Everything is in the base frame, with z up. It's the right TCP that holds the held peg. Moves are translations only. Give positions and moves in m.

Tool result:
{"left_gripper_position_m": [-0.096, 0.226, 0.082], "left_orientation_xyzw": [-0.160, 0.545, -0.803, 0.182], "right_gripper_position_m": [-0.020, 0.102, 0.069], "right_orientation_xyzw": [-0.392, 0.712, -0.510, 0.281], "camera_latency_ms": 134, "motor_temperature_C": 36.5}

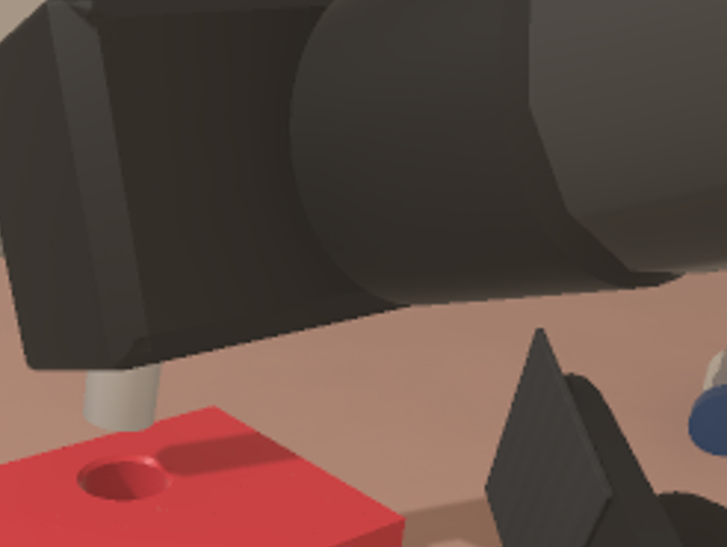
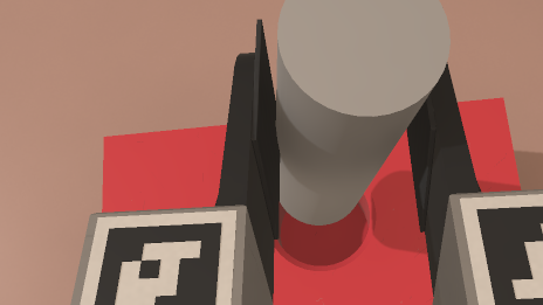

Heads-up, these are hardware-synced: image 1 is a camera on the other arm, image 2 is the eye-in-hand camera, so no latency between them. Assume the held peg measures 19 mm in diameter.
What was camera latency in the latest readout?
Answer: 134 ms
